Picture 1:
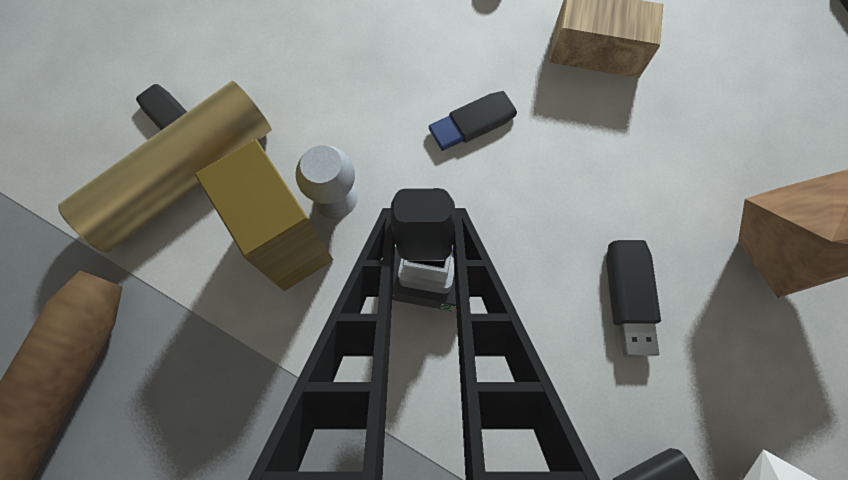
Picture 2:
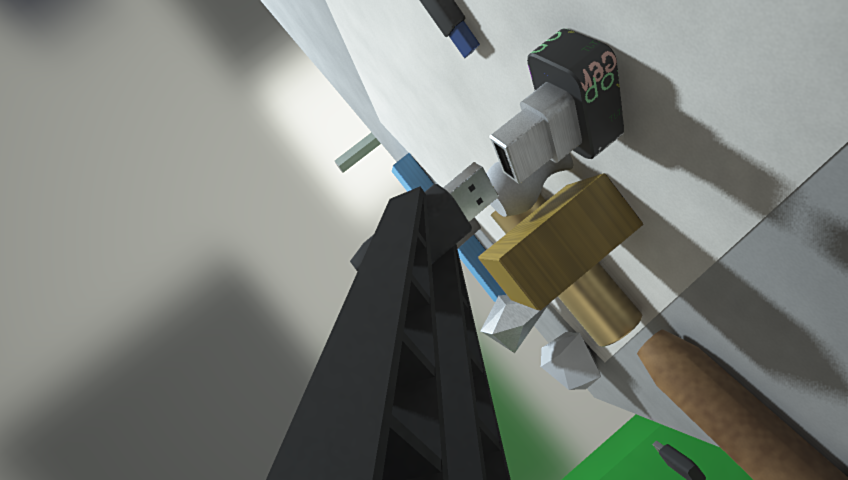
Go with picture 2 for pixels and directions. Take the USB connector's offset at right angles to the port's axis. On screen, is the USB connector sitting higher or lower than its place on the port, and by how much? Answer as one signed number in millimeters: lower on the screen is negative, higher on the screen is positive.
-1.0 mm

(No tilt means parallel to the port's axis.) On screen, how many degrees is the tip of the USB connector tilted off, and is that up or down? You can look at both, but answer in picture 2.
2°, up

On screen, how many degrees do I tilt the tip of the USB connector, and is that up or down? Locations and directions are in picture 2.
2°, down

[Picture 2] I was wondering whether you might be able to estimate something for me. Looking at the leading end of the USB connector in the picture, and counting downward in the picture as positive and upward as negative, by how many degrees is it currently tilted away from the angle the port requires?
-2°
